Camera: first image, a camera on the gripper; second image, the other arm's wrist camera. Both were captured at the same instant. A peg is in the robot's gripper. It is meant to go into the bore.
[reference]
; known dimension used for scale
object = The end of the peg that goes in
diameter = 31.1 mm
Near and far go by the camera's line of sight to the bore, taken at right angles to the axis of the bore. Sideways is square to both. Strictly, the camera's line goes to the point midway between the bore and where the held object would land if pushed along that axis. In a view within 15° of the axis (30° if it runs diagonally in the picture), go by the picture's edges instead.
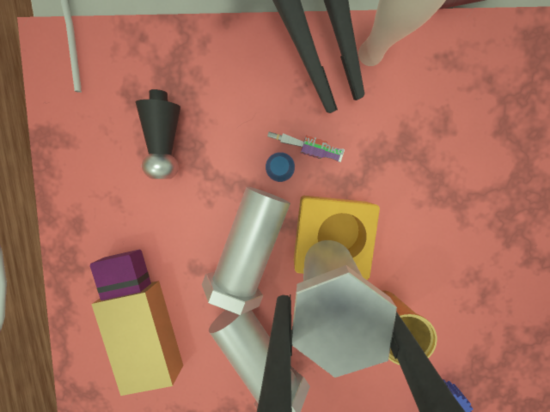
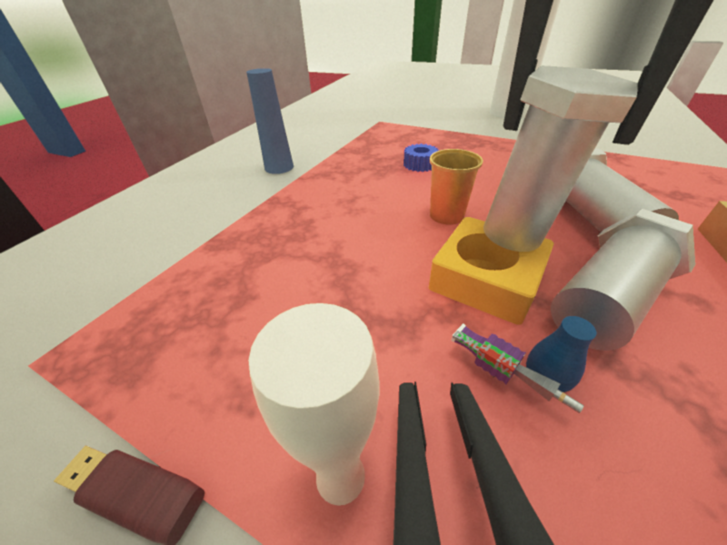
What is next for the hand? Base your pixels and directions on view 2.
Tilt the peg's tail end 5 deg left, pivoting on its tip. Shift the peg 9.4 mm left and 16.8 mm closer to the camera. Then push it straight in.
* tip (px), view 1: (328, 263)
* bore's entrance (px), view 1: (342, 237)
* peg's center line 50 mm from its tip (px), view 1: (335, 297)
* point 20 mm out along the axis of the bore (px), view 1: (349, 244)
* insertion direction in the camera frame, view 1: [0.04, -0.11, 0.99]
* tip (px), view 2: (512, 233)
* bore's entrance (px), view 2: (487, 250)
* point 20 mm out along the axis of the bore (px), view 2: (496, 218)
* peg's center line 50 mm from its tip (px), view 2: (554, 143)
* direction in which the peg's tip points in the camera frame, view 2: [-0.05, 0.71, 0.70]
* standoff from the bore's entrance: 3.2 mm
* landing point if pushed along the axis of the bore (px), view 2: (510, 237)
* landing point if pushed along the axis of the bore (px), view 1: (327, 261)
